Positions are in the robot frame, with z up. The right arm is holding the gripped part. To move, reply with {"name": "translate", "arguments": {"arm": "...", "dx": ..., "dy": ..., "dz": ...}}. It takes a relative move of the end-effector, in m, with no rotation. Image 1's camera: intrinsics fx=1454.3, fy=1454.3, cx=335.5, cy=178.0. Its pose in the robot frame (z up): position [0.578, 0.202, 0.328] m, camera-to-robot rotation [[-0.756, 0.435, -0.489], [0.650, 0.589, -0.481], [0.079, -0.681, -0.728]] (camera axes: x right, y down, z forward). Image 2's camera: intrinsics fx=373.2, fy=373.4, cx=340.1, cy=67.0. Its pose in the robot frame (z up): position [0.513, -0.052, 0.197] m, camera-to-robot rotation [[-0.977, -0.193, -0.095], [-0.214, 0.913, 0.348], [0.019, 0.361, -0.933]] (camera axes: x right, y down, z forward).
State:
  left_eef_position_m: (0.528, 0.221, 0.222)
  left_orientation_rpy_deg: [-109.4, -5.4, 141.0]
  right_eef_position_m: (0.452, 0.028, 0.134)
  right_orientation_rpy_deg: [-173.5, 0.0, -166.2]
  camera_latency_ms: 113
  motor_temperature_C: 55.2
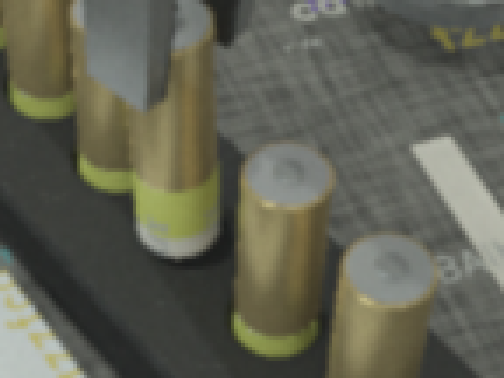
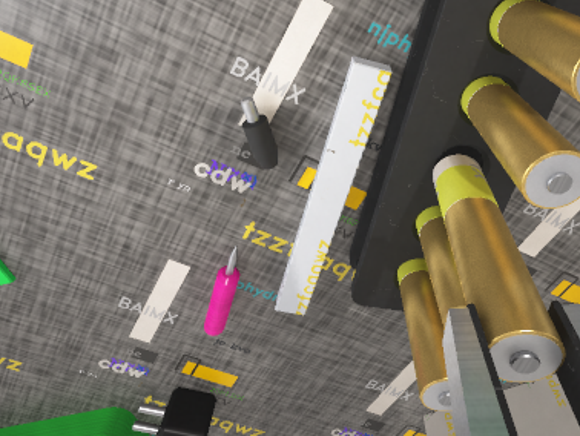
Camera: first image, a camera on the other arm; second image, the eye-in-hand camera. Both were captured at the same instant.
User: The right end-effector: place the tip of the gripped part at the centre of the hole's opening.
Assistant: {"name": "translate", "arguments": {"arm": "right", "dx": -0.004, "dy": 0.000, "dz": -0.005}}

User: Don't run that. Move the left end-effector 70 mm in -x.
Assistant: {"name": "translate", "arguments": {"arm": "left", "dx": -0.070, "dy": 0.000, "dz": 0.000}}
